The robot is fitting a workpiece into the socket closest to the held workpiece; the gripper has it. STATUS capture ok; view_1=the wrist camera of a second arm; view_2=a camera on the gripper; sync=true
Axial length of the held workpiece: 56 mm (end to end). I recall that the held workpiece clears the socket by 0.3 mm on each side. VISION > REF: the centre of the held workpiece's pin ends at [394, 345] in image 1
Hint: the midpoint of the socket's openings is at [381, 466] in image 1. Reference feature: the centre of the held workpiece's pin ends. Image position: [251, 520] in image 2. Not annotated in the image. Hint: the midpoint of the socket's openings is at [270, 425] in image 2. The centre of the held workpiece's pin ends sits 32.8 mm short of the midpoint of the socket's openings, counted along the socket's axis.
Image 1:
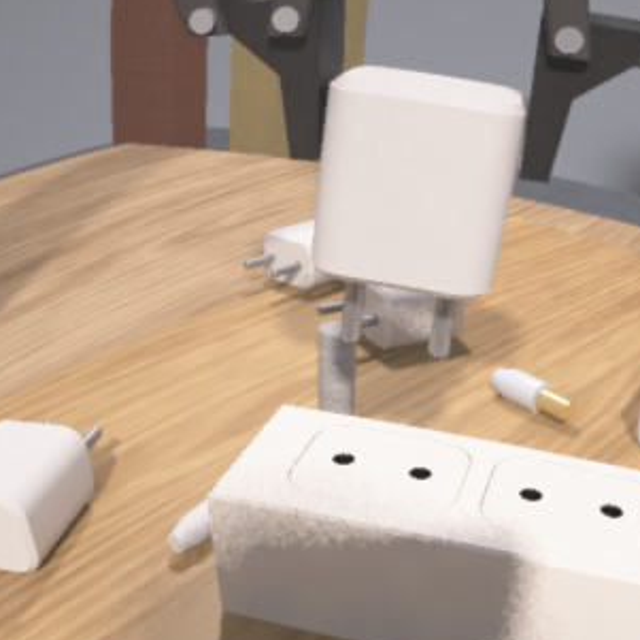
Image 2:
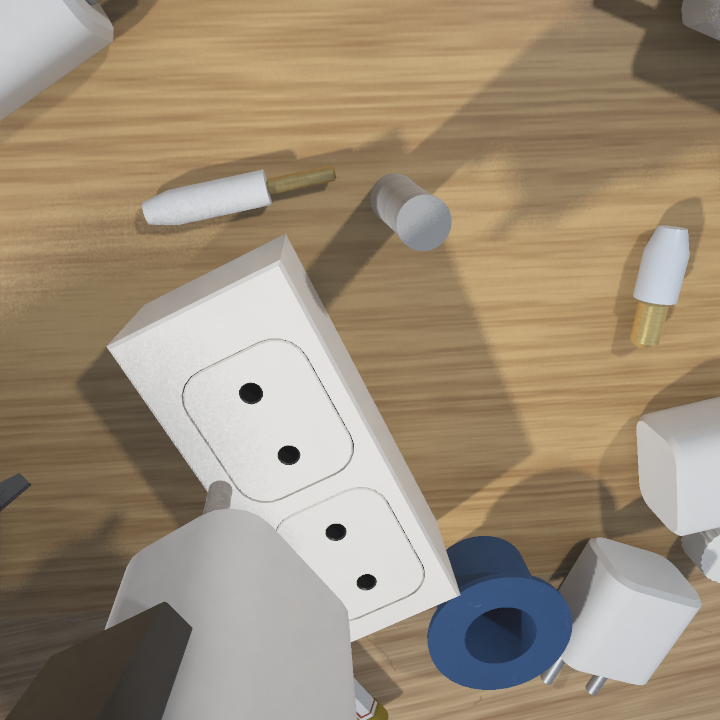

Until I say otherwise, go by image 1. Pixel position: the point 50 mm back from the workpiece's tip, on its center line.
[429, 112]

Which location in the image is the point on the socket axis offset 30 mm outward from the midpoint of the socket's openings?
[387, 349]

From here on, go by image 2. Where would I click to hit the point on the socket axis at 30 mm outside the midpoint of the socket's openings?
[261, 495]

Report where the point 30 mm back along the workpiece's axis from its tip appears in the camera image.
[235, 656]

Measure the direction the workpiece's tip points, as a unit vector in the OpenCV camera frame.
[-0.08, -0.44, 0.89]

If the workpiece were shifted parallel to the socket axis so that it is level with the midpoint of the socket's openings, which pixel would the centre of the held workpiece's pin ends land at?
[263, 438]

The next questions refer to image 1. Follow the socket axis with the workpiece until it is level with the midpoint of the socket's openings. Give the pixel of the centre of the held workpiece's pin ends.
[387, 475]

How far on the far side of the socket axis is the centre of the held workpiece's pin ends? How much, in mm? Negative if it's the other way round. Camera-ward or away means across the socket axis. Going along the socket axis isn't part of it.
-4

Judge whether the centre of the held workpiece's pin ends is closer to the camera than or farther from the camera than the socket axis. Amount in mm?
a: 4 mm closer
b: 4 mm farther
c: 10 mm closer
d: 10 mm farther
a

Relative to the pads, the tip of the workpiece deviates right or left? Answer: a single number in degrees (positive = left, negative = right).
4

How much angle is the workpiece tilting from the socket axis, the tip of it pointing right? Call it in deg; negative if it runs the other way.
-4

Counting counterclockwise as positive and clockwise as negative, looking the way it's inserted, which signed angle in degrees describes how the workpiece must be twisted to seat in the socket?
-7°

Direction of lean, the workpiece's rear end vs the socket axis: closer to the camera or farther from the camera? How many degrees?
closer, 3°

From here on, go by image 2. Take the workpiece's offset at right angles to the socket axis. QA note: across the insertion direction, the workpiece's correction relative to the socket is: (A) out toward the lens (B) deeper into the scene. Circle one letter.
A

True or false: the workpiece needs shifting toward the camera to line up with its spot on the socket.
True

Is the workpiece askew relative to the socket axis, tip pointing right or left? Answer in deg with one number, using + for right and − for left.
-1

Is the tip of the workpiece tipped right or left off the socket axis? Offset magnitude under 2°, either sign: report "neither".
neither
